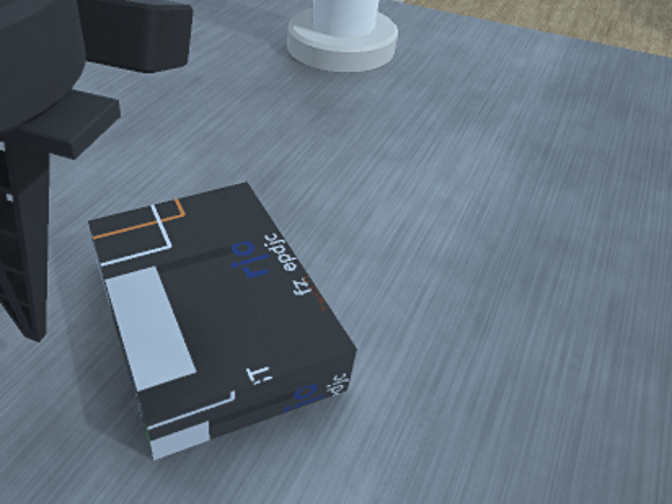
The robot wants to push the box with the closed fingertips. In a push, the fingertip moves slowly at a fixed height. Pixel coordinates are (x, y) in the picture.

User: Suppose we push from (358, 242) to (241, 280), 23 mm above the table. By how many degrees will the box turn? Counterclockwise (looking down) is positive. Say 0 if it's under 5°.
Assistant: 0

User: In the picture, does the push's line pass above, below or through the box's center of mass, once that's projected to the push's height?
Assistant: Through it

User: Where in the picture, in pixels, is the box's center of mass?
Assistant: (207, 299)
